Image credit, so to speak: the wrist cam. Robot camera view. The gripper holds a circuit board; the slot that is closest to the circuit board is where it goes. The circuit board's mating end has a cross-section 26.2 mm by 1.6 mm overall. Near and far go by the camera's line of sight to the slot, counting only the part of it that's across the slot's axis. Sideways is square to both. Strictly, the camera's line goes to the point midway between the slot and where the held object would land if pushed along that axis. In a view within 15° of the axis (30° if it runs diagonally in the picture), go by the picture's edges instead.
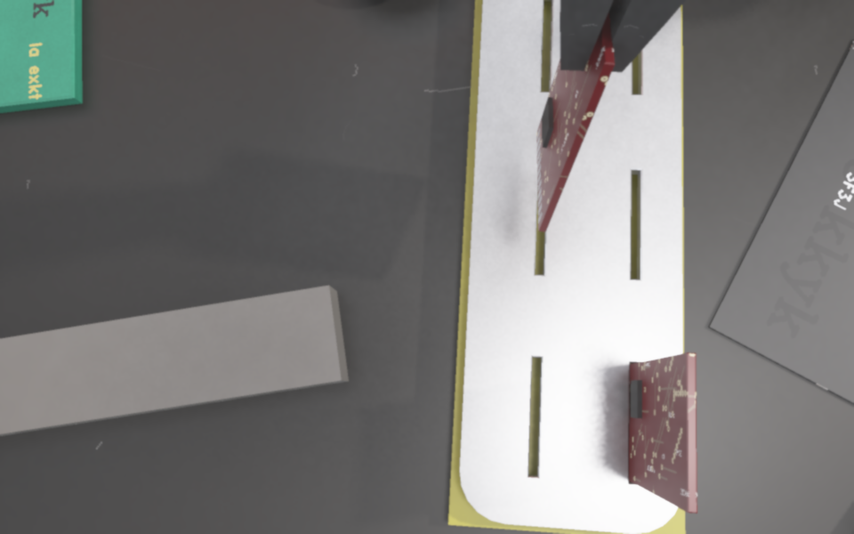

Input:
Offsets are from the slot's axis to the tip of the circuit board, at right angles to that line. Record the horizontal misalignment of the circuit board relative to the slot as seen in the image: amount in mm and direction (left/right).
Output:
3.0 mm left
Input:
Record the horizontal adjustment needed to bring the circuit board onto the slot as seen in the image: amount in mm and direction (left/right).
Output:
3.0 mm right
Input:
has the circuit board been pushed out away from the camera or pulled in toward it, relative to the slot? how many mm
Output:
pushed out away from the camera, 3.7 mm
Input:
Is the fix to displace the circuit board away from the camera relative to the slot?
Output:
No
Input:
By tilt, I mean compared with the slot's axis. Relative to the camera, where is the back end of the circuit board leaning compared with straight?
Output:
Away from the camera
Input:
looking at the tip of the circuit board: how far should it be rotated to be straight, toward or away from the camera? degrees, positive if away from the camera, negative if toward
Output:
+20°
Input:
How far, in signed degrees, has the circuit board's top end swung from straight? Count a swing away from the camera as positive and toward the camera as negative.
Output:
+20°
